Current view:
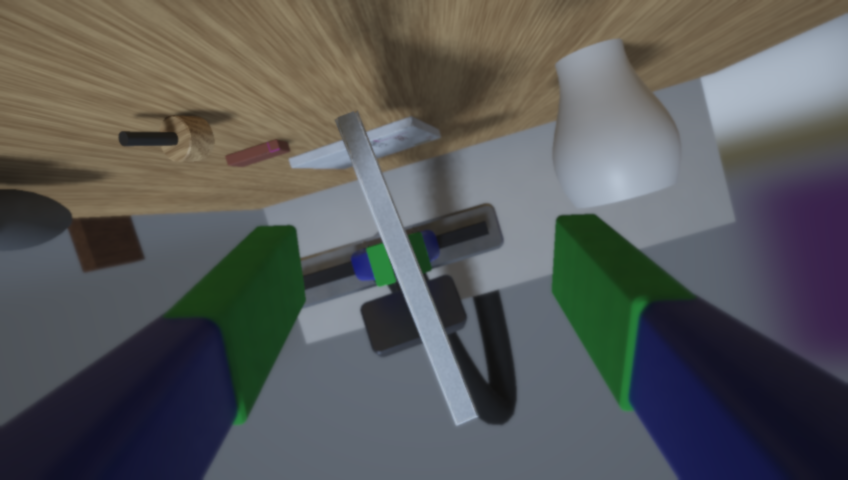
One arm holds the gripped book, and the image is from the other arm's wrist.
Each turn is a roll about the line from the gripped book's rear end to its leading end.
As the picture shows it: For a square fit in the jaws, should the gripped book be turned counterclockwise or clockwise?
clockwise
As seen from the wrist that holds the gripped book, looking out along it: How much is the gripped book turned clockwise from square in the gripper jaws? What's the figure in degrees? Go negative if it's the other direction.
5
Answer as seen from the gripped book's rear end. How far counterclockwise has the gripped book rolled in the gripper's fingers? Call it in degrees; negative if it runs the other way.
-5
